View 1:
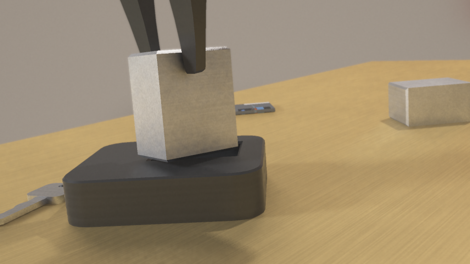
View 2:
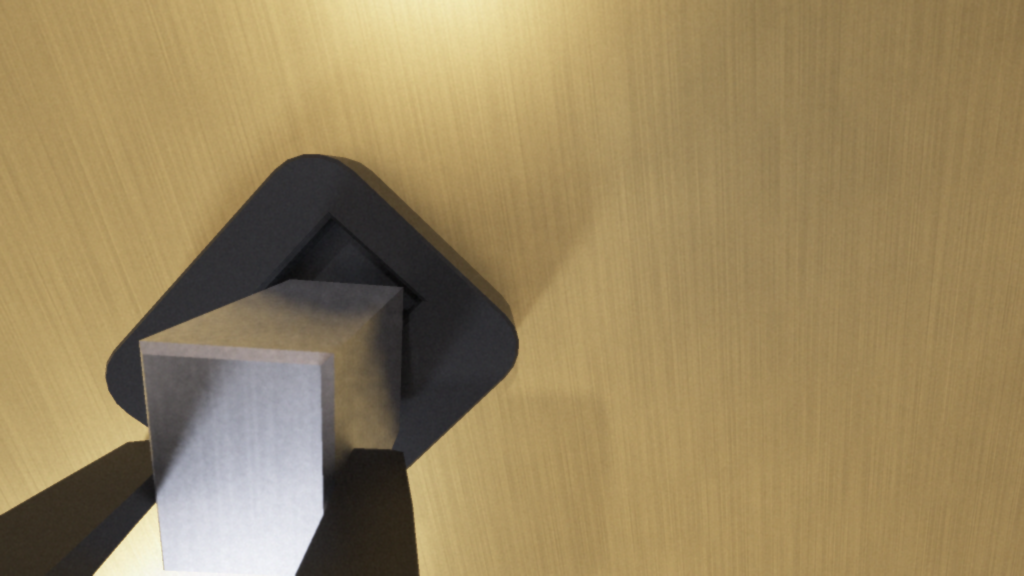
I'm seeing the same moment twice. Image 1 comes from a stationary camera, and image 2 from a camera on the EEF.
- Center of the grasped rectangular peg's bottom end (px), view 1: [188, 153]
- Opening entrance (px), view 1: [196, 150]
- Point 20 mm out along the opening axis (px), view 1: [192, 104]
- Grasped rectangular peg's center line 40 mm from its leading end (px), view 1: [179, 54]
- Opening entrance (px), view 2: [322, 318]
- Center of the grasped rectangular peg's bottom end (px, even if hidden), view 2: [349, 355]
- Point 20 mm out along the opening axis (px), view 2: [283, 354]
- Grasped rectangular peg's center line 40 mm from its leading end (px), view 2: [246, 464]
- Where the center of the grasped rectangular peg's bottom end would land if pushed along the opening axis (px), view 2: [350, 353]
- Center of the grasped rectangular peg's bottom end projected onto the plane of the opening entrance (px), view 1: [188, 156]
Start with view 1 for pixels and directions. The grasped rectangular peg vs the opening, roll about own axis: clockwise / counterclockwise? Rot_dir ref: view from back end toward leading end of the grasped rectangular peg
Counterclockwise
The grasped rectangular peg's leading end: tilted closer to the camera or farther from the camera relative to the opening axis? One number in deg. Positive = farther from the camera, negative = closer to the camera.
-4
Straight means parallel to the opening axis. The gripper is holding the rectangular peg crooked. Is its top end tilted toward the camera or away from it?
away
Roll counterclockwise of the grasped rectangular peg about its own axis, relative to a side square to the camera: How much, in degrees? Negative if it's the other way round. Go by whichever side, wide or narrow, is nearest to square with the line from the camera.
31
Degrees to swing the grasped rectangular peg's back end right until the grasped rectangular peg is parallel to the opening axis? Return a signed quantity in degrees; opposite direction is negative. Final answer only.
0
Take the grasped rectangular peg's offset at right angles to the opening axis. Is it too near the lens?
Yes
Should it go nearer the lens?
No
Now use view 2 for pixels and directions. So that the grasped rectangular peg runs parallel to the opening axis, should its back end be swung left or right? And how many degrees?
Right, 3 deg
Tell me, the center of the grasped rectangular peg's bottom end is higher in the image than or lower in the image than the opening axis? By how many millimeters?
Lower, 8 mm
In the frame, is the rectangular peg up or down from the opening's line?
It's down from the line in the frame.
